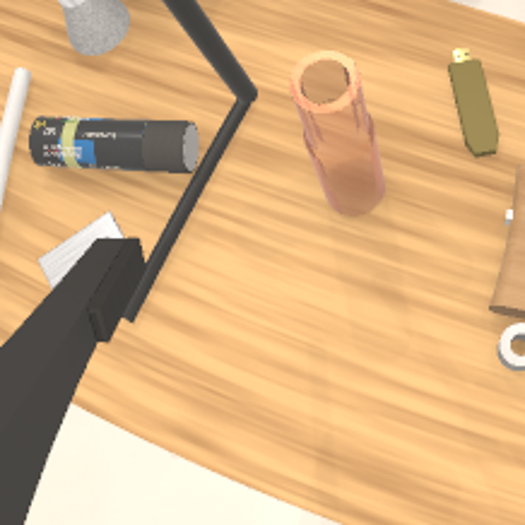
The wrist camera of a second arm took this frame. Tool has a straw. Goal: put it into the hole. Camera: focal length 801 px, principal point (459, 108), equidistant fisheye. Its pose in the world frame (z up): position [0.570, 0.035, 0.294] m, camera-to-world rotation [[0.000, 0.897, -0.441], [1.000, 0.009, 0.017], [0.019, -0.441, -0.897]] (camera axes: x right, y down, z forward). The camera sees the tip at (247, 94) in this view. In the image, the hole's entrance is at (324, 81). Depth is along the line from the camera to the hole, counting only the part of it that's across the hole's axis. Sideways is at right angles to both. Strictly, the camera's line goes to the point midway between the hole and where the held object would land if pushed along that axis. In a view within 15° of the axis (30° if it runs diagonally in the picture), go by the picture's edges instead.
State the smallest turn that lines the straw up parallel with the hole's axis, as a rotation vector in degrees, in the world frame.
[-2, -6, 0]
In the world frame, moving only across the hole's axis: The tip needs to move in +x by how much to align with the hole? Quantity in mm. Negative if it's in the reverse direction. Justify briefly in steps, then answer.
Move right ≈ 22.7 mm, along [-0.40, 0.92, 0.00]
Move away from the camera ≈ -4.9 mm, along [-0.92, -0.40, 0.00]
x: 22.7 × -0.4 + -4.9 × -0.92 = -4.6 mm
Answer: -4.6
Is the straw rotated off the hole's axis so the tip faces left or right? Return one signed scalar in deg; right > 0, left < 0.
5
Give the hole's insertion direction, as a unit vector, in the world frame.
[0.00, 0.00, -1.00]
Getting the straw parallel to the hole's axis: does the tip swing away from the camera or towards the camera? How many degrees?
towards, 5°
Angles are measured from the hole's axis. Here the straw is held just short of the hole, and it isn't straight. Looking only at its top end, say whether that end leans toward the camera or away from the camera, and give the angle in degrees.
Toward the camera, 5°
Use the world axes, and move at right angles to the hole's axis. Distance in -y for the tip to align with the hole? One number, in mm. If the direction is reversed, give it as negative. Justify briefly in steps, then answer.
Move right ≈ 22.7 mm, along [-0.40, 0.92, 0.00]
Move away from the camera ≈ -4.9 mm, along [-0.92, -0.40, 0.00]
y: 22.7 × 0.92 + -4.9 × -0.4 = 22.8 mm
Answer: -22.8
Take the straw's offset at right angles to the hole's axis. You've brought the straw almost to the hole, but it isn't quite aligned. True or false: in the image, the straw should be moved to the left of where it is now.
False
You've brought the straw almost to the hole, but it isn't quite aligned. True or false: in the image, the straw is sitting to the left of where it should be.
True
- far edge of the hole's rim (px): (316, 60)
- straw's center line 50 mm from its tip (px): (192, 19)
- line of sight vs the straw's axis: 27°
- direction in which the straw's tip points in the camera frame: [0.02, 0.34, 0.94]
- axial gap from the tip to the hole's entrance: 0.5 mm
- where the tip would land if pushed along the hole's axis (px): (247, 94)
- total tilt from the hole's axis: 7°
